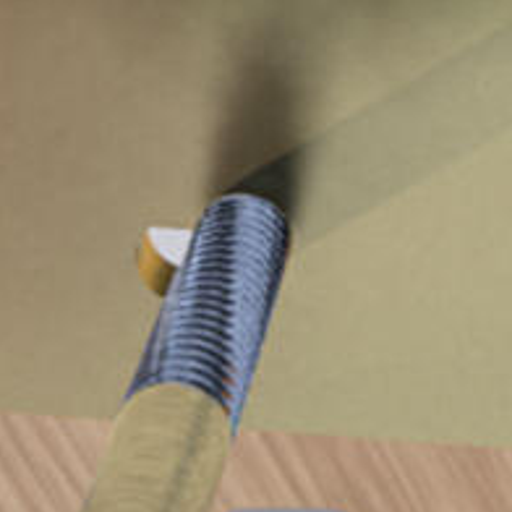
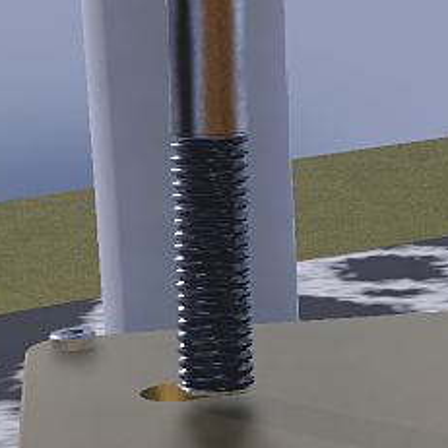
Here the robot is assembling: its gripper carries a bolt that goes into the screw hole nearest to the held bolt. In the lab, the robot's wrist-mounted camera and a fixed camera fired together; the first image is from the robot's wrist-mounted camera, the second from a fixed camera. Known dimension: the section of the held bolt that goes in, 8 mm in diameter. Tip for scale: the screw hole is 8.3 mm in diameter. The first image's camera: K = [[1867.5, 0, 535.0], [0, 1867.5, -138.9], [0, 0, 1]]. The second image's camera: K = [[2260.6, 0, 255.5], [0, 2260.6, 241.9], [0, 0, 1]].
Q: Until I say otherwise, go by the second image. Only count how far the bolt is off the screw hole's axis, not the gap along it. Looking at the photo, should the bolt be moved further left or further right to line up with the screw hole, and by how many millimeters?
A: Further left, 4 mm

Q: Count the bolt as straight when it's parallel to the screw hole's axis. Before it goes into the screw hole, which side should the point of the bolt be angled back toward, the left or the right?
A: It should be angled back toward the right.

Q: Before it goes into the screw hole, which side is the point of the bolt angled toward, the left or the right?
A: It's angled toward the left.

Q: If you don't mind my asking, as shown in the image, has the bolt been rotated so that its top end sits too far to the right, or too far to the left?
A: Its top end sits 2° too far to the right.

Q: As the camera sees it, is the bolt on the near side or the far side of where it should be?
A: the near side

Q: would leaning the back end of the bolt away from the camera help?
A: no
